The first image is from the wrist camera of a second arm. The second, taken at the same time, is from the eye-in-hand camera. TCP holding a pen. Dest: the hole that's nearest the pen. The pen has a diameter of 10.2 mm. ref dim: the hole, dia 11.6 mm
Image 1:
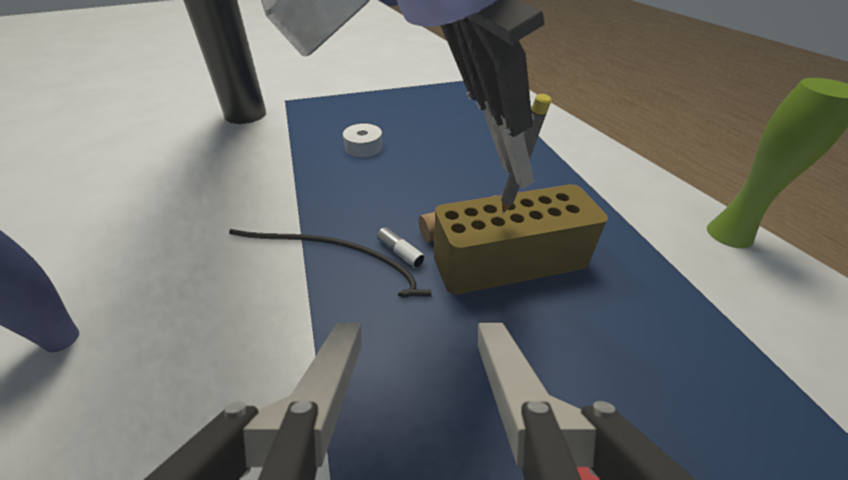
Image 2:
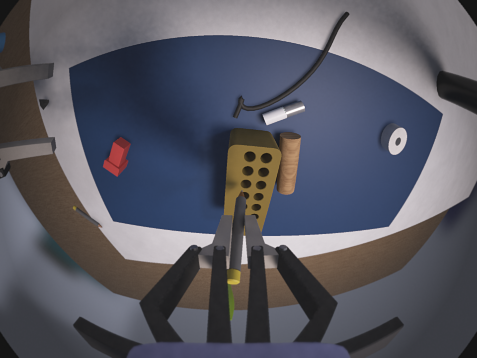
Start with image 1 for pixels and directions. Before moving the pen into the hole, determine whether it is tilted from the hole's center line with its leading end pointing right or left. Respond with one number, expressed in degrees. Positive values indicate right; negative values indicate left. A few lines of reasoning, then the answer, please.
Leading end at x=502, y=214
50 mm back along its center line: x=521, y=160
If it were straight, that would be at x=512, y=157
The difference has a component of 9.0 px right
At about 1.48 px/mm, that's 9.0 / 1.48 = 6.1 mm
Its tail end leans asin(6.1 / 50) = 7° that way, so its leading end points left
Final answer: -7
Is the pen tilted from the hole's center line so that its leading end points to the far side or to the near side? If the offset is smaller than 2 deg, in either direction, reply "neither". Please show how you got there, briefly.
If it were straight, the pen would be seen about 52° from end-on
It's seen about 51° from end-on
Its tail end leans 52 - 51 = 1° to the near side, so its leading end points to the far side
Final answer: neither
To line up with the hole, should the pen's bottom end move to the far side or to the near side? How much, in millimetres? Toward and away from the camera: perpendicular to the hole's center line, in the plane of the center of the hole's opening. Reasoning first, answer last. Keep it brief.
Image 1: leading end at x=502, y=214, hole at x=498, y=221
Image 2: leading end at x=241, y=190, hole at x=245, y=184
Let g be the gap along the axis, d the offset away from image 1's camera, and s the offset to the right in image 1
s ≈ 2.4 mm
In image 1 it looks 6.0 mm out along the axis: 0.78 g + 0.63 d = 6.0
In image 2 it looks -4.3 mm across the axis (right is positive): 0.78 d - 0.63 s = -4.3
Solving: g = 10.6 mm, d = -3.6 mm
Final answer: 3.6 mm to the far side
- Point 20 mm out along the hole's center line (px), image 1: x=501, y=201
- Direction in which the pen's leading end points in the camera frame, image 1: [-0.12, 0.70, 0.71]
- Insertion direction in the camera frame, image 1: [-0.01, 0.74, 0.67]
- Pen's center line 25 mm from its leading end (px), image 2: x=240, y=208
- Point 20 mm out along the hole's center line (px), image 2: x=246, y=196
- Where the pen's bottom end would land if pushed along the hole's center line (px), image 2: x=241, y=184
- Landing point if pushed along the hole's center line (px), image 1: x=500, y=224
